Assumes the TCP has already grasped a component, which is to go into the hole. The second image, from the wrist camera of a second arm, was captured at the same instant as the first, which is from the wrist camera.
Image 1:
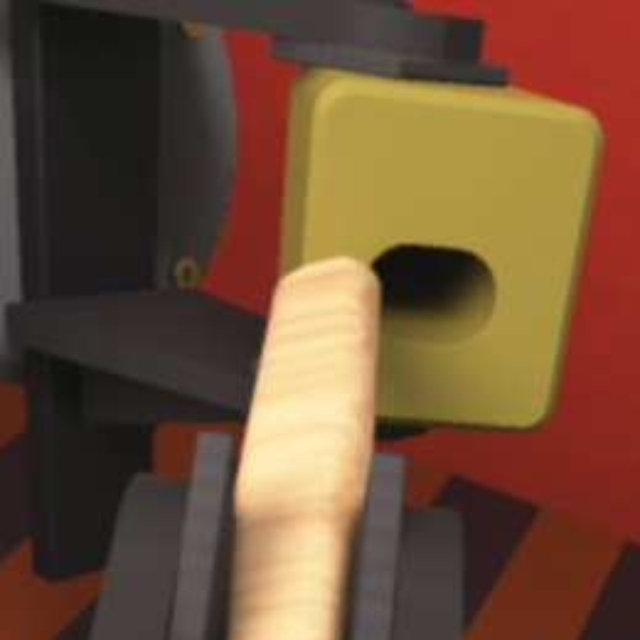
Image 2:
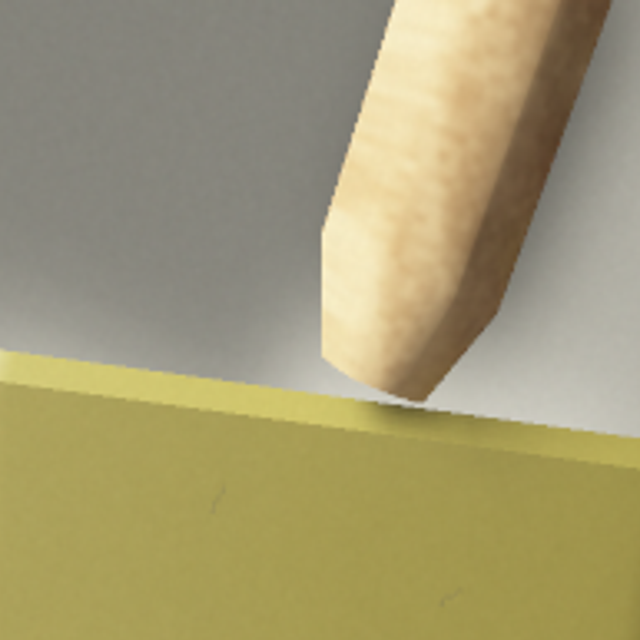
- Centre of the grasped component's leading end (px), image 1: (329, 277)
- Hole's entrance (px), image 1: (429, 294)
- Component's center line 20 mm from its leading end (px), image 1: (316, 382)
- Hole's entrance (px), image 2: (387, 404)
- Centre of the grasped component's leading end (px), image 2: (372, 378)
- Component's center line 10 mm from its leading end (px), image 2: (465, 106)
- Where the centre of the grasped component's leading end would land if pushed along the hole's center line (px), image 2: (369, 401)
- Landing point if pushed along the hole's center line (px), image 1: (328, 276)

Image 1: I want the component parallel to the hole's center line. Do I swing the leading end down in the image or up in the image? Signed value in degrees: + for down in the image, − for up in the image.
12

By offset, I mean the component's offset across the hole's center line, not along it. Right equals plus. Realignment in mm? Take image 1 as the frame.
10 mm

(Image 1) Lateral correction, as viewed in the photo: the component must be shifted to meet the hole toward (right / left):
Right

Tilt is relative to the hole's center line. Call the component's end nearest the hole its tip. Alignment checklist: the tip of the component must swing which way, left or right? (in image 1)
left

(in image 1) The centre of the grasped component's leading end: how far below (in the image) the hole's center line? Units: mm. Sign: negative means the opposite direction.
-2

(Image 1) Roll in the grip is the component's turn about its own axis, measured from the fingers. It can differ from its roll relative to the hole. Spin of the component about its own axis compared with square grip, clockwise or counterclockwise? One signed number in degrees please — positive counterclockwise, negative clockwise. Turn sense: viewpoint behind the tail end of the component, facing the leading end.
21

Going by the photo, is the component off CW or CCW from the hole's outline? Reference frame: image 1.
It's off 21° CCW.

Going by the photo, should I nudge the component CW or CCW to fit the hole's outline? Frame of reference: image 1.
Nudge it 21° CW.
